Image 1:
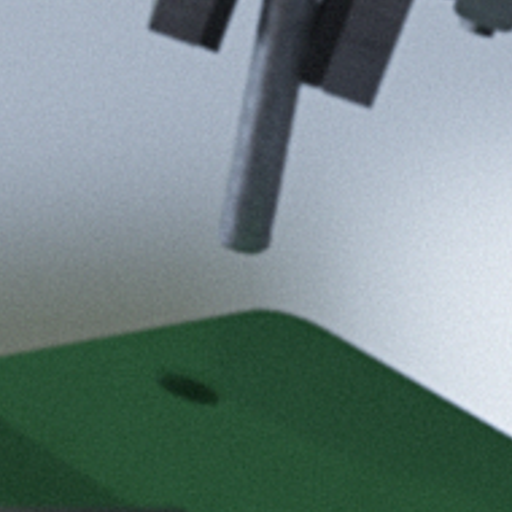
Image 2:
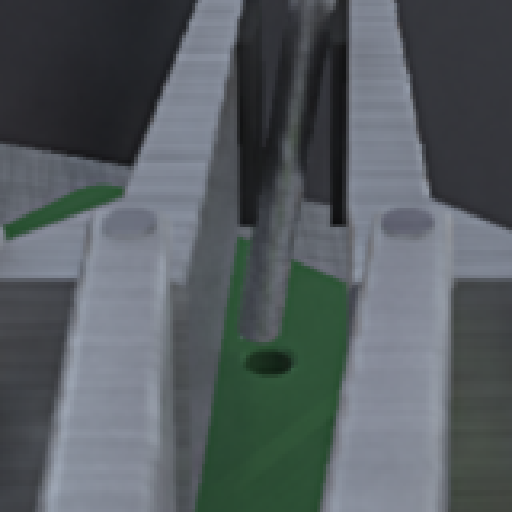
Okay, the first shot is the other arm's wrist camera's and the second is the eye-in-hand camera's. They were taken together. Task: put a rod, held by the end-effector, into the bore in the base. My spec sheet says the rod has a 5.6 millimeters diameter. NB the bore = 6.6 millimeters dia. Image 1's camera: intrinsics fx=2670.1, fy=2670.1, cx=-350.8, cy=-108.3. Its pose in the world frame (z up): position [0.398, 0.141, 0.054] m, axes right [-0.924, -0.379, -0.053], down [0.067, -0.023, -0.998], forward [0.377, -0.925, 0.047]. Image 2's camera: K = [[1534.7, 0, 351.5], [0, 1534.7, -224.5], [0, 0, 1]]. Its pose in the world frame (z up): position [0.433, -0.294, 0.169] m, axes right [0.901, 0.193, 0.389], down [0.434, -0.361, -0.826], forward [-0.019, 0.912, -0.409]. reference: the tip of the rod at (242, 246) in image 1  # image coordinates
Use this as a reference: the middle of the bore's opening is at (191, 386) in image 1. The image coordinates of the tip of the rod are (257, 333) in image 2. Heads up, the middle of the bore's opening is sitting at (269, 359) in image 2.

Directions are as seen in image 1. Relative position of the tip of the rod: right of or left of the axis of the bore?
Right
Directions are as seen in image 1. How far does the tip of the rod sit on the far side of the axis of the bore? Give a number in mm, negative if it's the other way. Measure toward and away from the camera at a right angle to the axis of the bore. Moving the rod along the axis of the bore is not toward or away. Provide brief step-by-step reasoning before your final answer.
Image 1: tip at (242, 246), bore at (191, 386)
Image 2: tip at (257, 333), bore at (269, 359)
Let g be the gap along the axis, d the offset away from image 1's camera, and s the offset to the right in image 1
s ≈ 0.8 mm
In image 1 it looks 15.6 mm out along the axis: 0.93 g + 0.38 d = 15.6
In image 2 it looks 3.0 mm out along the axis: 0.84 g - 0.54 d + 0.04 s = 3.0
Solving: g = 11.6 mm, d = 12.6 mm
Final answer: +12.6
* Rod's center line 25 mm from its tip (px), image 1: (285, 21)
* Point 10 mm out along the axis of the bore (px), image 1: (217, 298)
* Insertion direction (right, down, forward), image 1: [-0.22, 0.94, 0.26]
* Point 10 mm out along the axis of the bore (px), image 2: (272, 292)
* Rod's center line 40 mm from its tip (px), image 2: (305, 38)
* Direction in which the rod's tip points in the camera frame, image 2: [-0.16, 0.97, 0.19]
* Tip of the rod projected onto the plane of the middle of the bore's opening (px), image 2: (252, 415)
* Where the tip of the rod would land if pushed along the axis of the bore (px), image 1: (212, 344)
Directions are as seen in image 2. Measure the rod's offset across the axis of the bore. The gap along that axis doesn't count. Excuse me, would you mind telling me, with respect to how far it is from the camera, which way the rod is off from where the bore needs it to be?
Too near the camera
